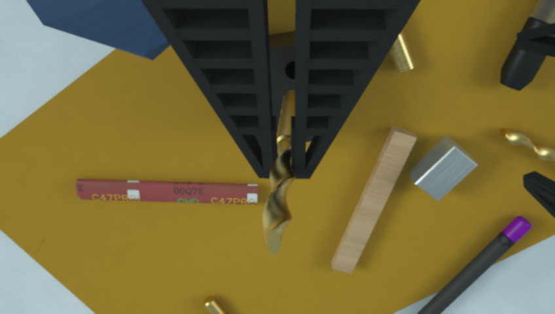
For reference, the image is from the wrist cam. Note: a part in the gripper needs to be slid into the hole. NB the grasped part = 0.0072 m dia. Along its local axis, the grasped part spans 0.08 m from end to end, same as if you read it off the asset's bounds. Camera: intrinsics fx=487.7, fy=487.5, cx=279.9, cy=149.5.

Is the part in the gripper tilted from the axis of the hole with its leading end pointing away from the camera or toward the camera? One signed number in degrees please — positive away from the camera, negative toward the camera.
-4
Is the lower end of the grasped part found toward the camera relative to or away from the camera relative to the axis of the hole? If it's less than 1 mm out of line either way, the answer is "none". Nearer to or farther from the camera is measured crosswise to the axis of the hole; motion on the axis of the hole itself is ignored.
away
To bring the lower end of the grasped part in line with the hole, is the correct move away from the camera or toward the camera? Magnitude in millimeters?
3 mm toward
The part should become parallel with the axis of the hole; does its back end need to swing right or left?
right
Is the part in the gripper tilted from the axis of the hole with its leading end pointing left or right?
right
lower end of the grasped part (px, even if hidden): [293, 98]
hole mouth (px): [294, 70]
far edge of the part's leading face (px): [293, 105]
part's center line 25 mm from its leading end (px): [288, 129]
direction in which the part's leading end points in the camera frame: [0.08, -0.49, 0.87]
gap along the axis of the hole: 24 mm
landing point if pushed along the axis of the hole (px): [292, 78]
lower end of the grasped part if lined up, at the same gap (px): [295, 89]
